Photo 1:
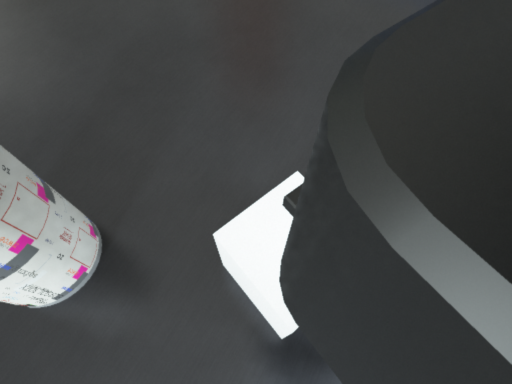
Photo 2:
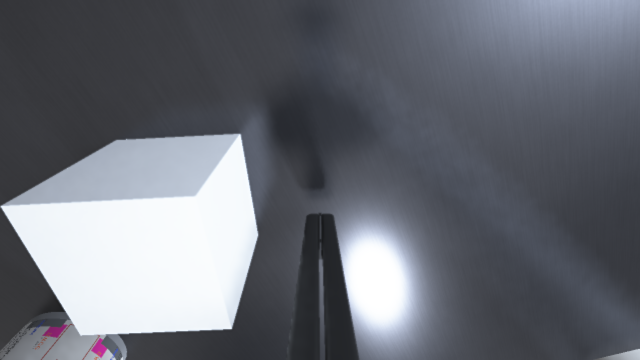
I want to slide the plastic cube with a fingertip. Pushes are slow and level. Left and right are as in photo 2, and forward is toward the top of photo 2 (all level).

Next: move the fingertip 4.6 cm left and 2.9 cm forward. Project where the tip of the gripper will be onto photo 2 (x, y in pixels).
[219, 163]

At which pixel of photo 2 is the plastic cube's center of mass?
[168, 224]

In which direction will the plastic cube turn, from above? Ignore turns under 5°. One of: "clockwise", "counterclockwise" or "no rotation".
counterclockwise
